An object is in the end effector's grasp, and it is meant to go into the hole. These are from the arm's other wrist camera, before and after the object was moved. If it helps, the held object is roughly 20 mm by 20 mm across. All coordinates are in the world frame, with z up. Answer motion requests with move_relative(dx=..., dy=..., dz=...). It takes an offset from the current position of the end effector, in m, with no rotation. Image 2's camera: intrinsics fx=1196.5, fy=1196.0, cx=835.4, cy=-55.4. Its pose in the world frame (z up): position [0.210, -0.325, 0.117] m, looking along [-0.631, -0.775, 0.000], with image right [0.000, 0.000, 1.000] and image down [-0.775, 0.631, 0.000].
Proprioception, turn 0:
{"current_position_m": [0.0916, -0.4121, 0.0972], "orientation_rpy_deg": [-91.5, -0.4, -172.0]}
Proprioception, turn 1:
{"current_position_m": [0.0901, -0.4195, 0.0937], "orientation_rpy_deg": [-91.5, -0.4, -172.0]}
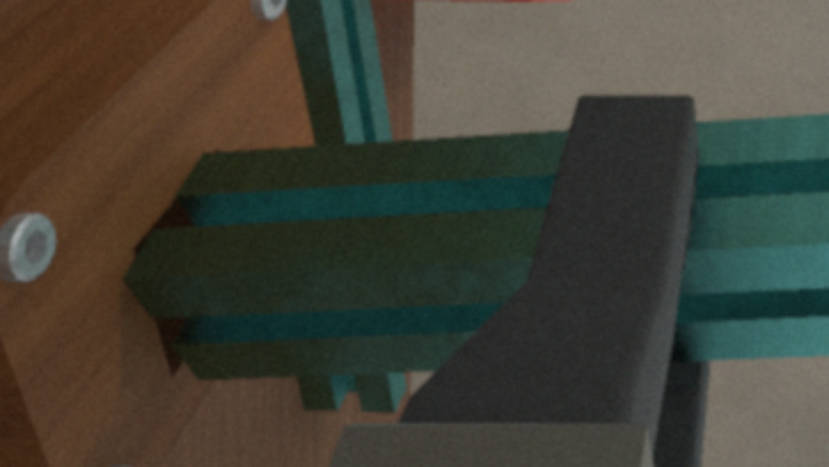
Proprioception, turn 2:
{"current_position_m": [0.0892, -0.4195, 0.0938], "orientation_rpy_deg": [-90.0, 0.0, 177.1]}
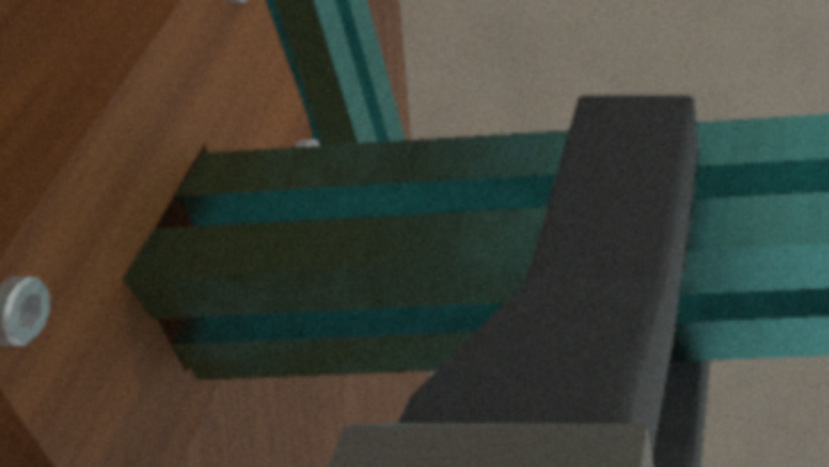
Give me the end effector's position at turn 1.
[0.0901, -0.4195, 0.0937]
